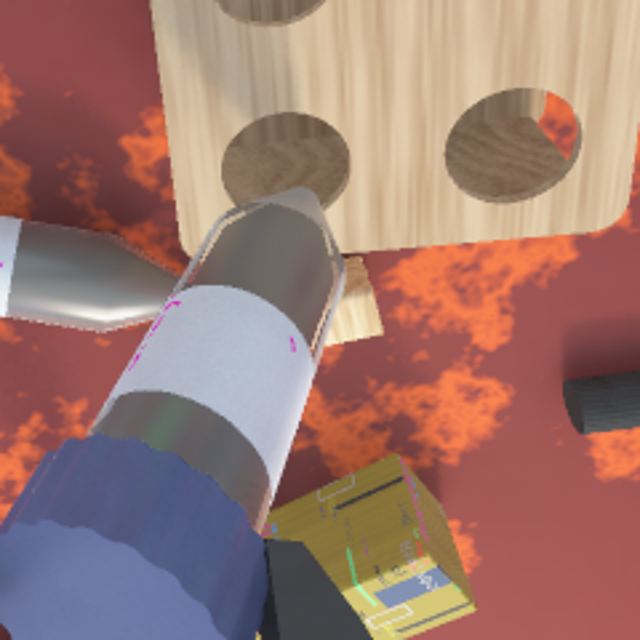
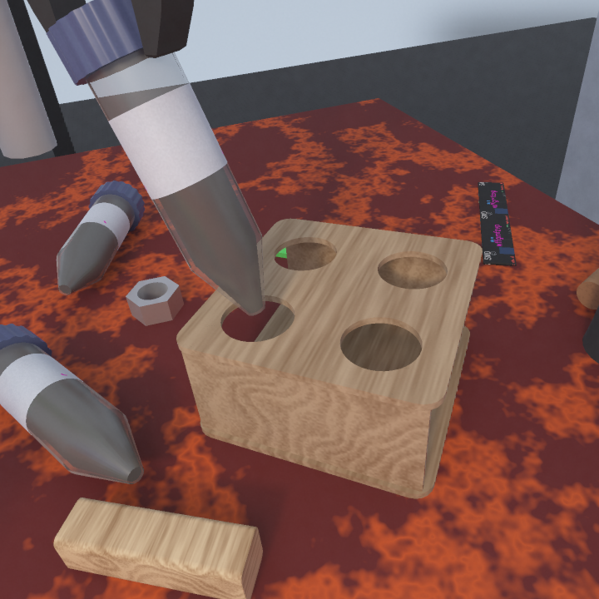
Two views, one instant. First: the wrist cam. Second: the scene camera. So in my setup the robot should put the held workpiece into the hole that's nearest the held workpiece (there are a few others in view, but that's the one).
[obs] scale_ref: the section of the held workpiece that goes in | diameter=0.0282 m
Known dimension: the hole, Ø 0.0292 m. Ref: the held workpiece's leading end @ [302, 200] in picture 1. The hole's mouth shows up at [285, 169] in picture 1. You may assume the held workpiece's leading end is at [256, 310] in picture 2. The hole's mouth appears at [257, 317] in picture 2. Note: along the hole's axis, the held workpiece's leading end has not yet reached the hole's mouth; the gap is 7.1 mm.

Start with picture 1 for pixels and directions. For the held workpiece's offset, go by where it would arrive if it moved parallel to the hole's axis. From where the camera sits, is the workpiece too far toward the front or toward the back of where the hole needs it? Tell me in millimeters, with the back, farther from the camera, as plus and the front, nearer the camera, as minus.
+4.6 mm
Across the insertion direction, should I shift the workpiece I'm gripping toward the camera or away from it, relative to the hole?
I should shift it toward the camera.
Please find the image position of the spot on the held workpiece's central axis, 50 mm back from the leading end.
[237, 341]
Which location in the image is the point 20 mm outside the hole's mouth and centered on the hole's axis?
[298, 218]
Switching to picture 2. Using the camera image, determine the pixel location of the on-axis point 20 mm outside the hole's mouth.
[250, 275]
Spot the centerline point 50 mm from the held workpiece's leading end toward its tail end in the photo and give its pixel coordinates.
[194, 189]
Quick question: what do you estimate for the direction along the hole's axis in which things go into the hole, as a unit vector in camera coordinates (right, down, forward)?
[0.08, 0.80, 0.59]
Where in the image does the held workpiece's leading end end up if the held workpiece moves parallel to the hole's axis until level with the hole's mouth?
[258, 325]
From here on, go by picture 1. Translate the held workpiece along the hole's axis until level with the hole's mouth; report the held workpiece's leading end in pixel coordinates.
[298, 184]
